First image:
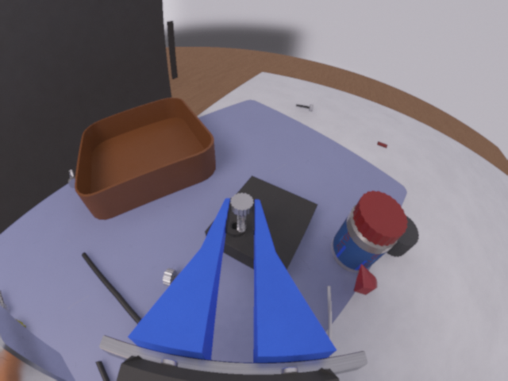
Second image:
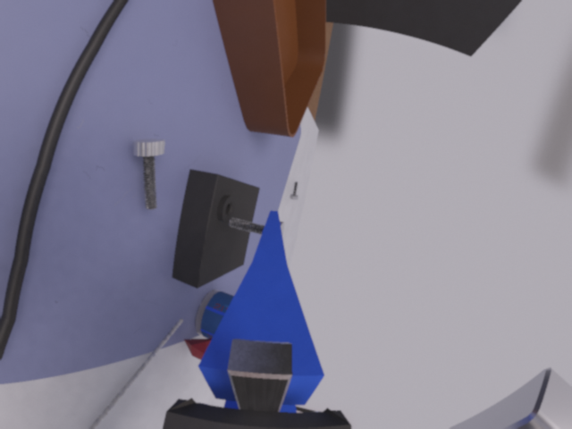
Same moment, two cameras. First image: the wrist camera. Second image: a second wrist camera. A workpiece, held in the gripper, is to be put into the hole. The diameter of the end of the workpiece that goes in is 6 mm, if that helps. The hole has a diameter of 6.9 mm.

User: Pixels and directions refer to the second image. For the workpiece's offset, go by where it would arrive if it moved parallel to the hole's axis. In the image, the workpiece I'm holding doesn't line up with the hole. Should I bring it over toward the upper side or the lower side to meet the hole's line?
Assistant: upper
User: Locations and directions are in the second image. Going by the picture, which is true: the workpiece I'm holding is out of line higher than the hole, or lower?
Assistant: lower
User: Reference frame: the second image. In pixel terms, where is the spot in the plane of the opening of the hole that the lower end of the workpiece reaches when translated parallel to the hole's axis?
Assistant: (224, 220)
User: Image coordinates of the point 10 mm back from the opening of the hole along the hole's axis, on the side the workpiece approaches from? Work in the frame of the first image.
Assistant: (235, 217)
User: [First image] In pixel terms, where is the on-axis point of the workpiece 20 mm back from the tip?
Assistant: (241, 212)
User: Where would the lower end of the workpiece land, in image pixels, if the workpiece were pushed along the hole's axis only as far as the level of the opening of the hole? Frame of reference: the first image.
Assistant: (241, 232)
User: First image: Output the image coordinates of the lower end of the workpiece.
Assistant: (241, 229)
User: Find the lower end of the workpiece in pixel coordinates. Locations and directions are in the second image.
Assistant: (231, 222)
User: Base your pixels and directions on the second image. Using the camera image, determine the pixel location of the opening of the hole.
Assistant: (229, 209)
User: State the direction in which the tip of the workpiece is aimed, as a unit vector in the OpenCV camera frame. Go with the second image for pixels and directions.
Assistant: [-0.96, -0.21, 0.18]
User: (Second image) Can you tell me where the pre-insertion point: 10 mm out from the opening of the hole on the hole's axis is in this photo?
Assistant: (243, 213)
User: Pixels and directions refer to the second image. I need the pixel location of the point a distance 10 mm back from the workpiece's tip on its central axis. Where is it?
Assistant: (246, 226)
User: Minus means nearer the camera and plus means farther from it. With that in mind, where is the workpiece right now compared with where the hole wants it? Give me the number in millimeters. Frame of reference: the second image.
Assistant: -2.3 mm
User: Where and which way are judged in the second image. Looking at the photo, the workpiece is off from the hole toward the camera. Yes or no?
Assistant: Yes
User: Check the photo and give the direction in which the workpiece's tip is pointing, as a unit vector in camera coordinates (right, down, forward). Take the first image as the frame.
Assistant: [-0.06, 0.69, 0.72]
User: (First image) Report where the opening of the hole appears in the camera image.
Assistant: (235, 225)
